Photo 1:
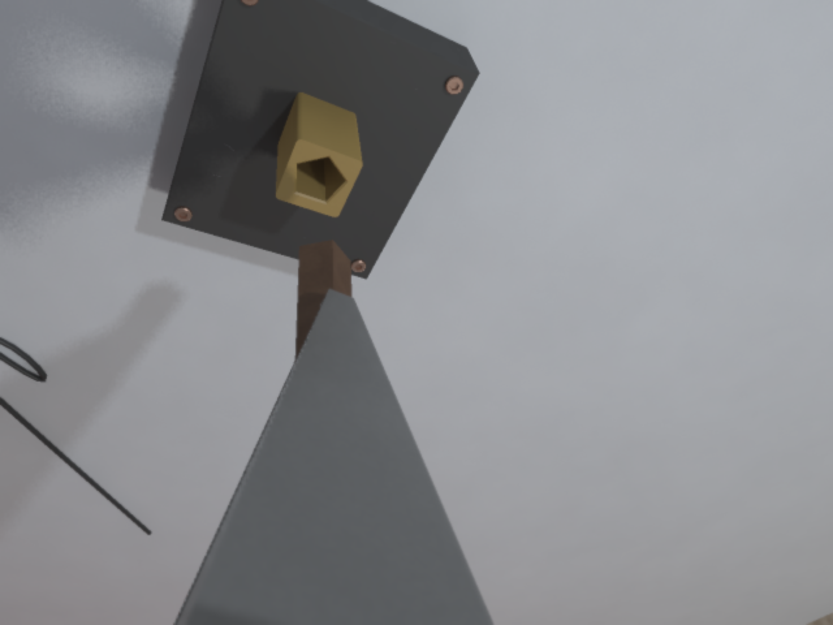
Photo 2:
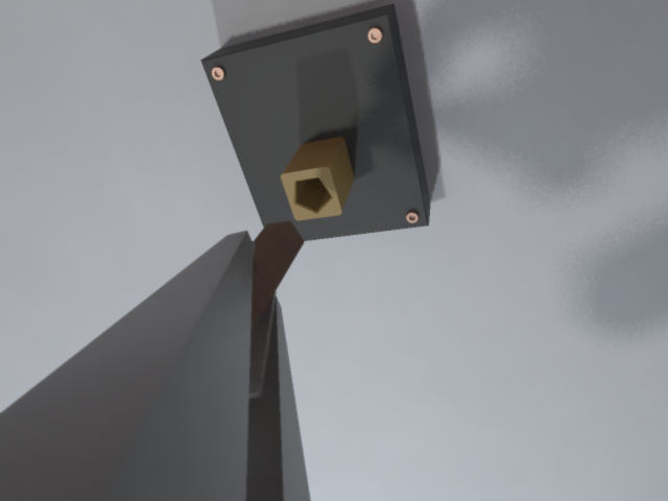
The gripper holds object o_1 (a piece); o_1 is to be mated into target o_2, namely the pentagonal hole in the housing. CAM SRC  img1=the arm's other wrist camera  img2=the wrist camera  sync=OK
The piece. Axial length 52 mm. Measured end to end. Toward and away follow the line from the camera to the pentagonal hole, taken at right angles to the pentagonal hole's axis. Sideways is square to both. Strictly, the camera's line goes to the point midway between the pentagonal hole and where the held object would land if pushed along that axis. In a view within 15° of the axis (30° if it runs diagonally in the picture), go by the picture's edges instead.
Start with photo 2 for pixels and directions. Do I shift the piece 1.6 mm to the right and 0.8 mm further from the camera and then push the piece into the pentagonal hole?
Not yet. Tilt the piece's back end 4° to the right and 4° further from the camera, pivoting on its tip. Then make that move, and slide it straight in.
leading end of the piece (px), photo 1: [322, 259]
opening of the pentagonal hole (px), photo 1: [318, 180]
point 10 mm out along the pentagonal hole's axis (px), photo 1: [319, 202]
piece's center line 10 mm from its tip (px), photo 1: [322, 292]
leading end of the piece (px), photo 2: [283, 238]
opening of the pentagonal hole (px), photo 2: [311, 194]
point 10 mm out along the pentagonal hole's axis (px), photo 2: [304, 209]
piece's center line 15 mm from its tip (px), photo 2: [266, 264]
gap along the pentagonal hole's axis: 30.3 mm
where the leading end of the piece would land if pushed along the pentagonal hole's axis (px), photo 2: [308, 190]
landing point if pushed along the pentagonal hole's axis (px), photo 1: [319, 186]
